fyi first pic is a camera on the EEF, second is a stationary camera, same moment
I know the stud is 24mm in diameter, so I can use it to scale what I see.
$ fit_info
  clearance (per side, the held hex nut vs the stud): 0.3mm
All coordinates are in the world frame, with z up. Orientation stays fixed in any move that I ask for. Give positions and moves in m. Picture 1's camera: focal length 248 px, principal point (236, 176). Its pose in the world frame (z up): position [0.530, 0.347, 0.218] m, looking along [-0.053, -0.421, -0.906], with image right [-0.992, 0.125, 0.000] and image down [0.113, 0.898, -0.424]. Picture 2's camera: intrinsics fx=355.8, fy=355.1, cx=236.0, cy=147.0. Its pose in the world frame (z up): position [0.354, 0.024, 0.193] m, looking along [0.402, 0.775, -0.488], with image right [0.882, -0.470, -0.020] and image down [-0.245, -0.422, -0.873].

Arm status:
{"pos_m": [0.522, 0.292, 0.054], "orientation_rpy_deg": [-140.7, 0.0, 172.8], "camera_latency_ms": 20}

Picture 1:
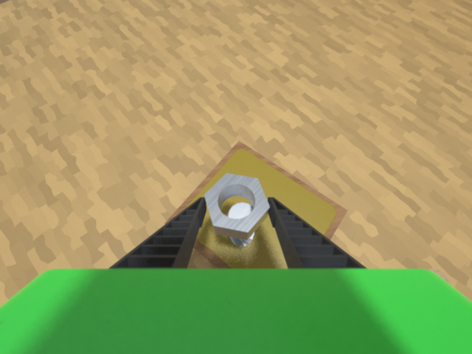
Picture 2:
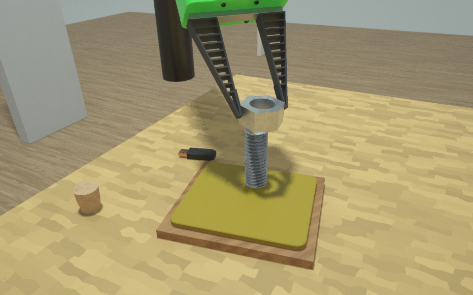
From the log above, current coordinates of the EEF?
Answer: [0.522, 0.292, 0.054]
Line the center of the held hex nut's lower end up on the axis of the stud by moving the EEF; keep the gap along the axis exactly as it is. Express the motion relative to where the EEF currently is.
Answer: [-0.004, 0.002, 0.000]
